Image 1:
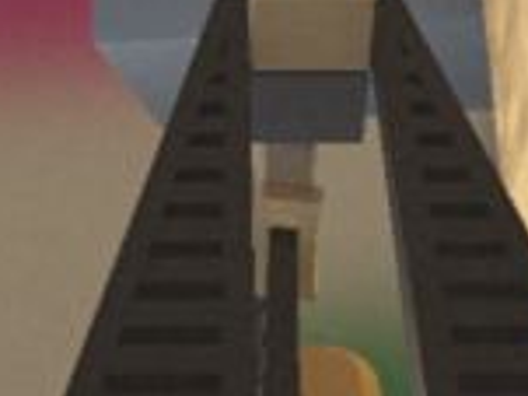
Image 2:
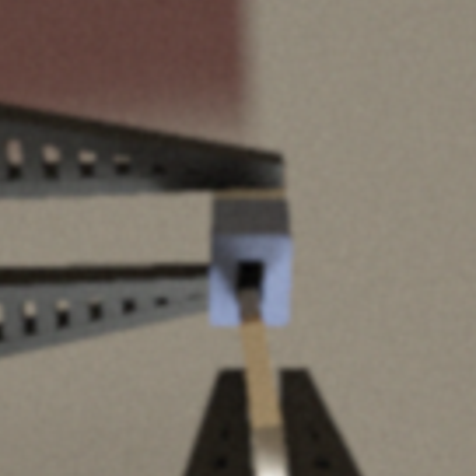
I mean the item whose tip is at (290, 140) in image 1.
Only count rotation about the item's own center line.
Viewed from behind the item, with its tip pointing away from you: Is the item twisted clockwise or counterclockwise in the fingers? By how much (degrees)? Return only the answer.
counterclockwise, 8.1°
